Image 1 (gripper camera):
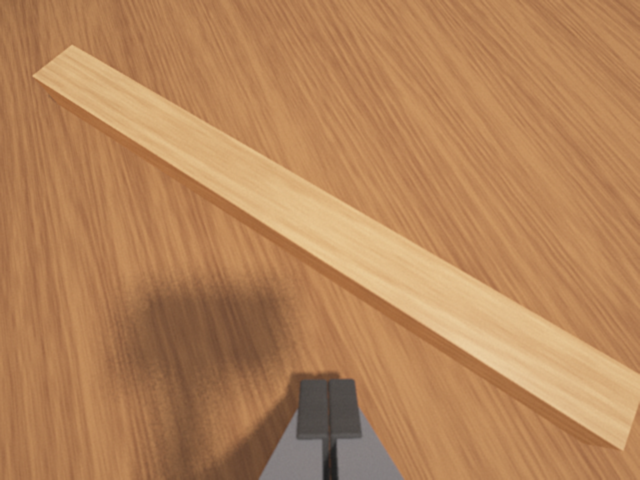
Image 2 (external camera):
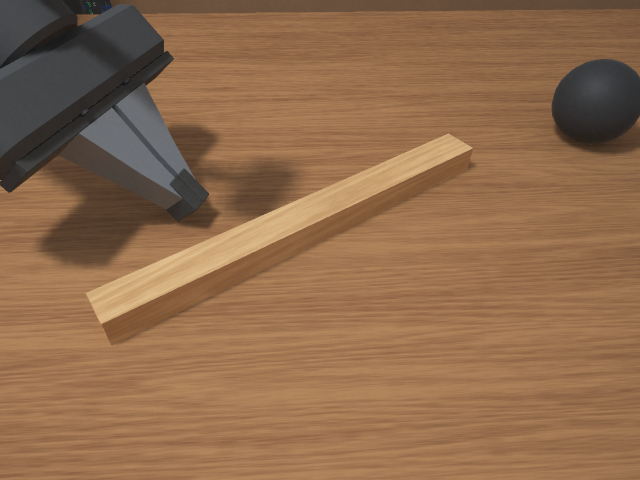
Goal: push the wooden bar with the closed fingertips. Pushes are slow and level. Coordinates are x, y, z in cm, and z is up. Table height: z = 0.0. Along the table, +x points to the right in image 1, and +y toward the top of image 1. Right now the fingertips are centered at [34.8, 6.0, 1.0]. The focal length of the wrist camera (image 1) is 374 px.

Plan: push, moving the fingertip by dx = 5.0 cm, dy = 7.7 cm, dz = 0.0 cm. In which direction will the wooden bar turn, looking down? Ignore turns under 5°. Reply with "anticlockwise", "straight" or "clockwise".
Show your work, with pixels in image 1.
The push goes from [328, 406] to [463, 176].
In image 1, it goes mostly up.
The center of mass is at [283, 209].
The push's line passes right of the center of mass.
Pushing up, right of the center of mass, turns it counterclockwise.
Answer: anticlockwise
